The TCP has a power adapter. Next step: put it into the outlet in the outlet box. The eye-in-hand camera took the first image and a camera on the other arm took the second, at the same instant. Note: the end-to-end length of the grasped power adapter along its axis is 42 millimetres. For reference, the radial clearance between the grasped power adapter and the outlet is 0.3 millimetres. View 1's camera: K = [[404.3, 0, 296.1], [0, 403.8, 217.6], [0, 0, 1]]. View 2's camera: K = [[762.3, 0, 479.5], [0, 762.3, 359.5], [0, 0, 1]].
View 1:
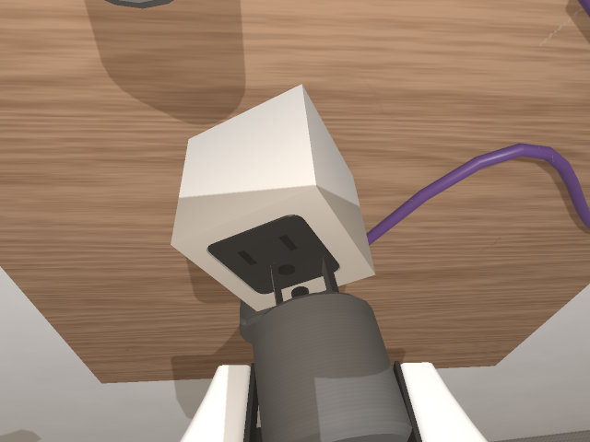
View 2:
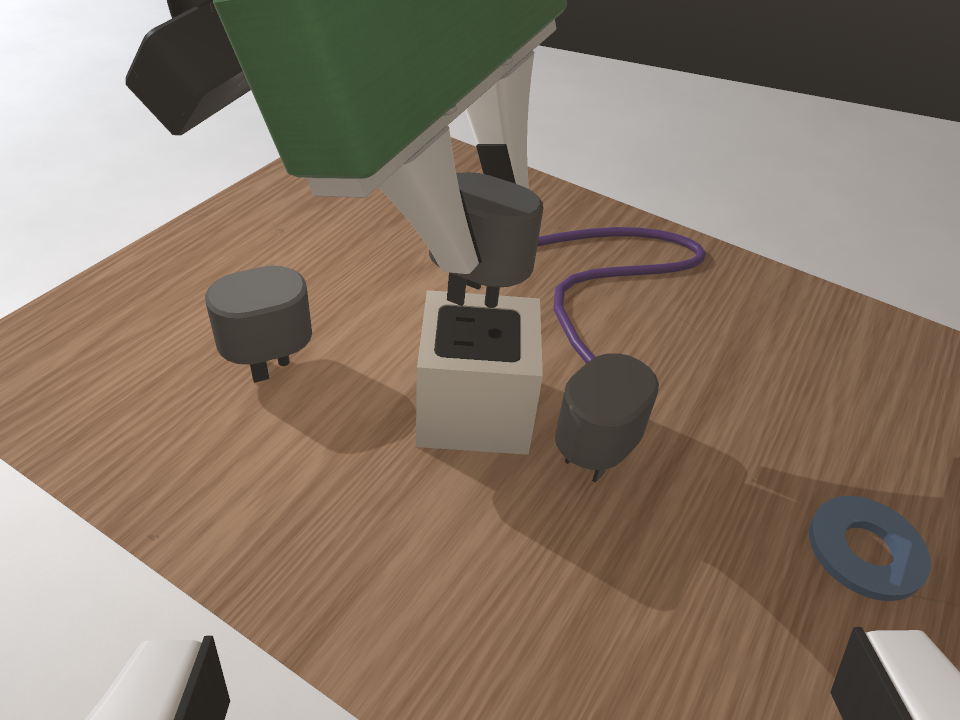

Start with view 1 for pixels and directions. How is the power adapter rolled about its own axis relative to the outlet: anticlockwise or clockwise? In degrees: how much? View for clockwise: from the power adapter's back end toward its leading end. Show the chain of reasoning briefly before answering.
Across its leading end, its midline runs from [271, 281] to [326, 273]
Matched to the outlet, that would run from [275, 288] to [324, 266]
So it's rolled about 27° clockwise
Answer: Clockwise, 27°

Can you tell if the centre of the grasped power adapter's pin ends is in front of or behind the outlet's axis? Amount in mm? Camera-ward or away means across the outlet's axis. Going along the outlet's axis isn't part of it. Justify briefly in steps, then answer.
View 1: leading end at [299, 277], outlet at [276, 260]
View 2: leading end at [476, 299], outlet at [478, 332]
Let g be the gap along the axis, d the offset away from view 1's camera, and s the offset to the right in view 1
s ≈ 5.8 mm
In view 1 it looks 4.8 mm out along the axis: 0.82 g + 0.57 d - 0.02 s = 4.8
In view 2 it looks -1.9 mm across the axis (right is positive): 0.91 d + 0.41 s = -1.9
Solving: g = 9.3 mm, d = -4.7 mm
Answer: In front, 4.7 mm

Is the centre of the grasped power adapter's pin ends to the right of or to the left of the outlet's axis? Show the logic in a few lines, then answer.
Leading end at [299, 277], outlet at [276, 260]
Gap along the axis ≈ 9.2 mm
Pushed straight in, it lands at [297, 248]
Its miss has a component of 21.1 px to the right
Scale that way ≈ 3.66 px/mm
Offset = 21.1 / 3.66 = 5.8 mm
Answer: Right

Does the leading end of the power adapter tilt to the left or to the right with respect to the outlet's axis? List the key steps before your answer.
Leading end at [299, 277]
30 mm back along its center line: [325, 398]
If it were straight, that would be at [310, 401]
The difference has a component of 15.2 px to the right
At about 4.85 px/mm, that's 15.2 / 4.85 = 3.1 mm
Its back end leans asin(3.1 / 30) = 6° that way, so its leading end points to the left
Answer: Left

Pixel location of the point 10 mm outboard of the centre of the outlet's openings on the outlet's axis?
[278, 291]

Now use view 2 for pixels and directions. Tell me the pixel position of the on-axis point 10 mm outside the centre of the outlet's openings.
[480, 311]

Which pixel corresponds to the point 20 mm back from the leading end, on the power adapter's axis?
[481, 251]

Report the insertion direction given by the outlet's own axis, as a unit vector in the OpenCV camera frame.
[-0.07, 0.71, 0.70]

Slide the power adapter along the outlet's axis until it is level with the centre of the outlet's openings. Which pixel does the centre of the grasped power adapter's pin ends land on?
[474, 318]

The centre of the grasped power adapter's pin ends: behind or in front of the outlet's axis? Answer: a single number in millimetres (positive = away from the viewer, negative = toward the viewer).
7.2

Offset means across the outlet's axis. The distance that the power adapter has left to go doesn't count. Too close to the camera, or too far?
Too far.
